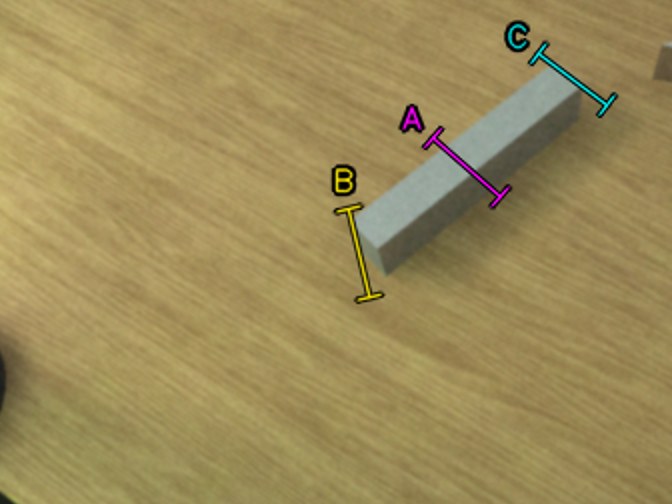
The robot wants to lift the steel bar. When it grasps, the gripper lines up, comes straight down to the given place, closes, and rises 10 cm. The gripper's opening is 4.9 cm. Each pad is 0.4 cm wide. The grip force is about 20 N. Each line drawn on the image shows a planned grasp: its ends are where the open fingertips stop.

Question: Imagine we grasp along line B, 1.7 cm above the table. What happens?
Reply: It slips out as the fingers close.
